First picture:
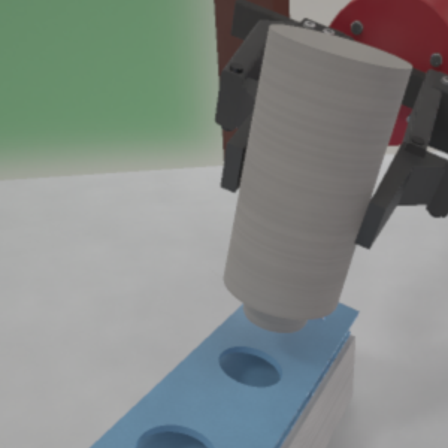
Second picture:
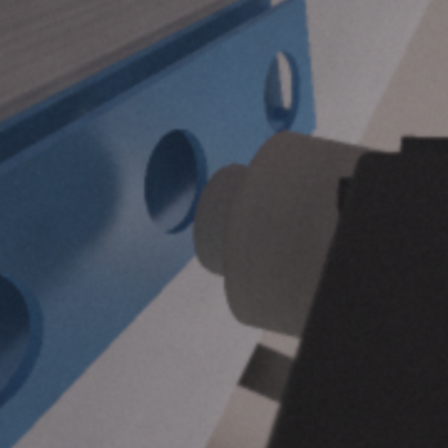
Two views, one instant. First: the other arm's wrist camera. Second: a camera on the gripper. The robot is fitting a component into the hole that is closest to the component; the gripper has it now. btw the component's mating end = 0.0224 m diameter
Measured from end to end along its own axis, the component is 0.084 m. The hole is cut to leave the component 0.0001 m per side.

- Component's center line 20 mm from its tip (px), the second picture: (317,239)
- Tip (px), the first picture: (274,316)
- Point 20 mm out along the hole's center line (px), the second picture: (264,196)
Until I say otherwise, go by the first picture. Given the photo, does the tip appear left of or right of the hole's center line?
Right
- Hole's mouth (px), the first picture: (251,366)
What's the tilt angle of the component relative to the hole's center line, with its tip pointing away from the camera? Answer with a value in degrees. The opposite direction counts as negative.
0
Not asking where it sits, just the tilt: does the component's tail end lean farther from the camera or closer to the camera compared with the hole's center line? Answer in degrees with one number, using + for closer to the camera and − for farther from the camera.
0
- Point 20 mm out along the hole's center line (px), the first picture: (266,317)
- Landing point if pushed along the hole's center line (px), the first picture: (262,353)
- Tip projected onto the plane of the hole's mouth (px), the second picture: (150,205)
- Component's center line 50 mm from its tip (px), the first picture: (310,171)
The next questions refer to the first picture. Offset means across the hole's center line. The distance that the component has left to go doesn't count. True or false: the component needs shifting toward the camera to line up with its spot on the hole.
True
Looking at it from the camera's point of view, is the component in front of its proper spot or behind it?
behind
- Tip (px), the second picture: (222,218)
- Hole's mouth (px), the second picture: (178,182)
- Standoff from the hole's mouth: 16 mm
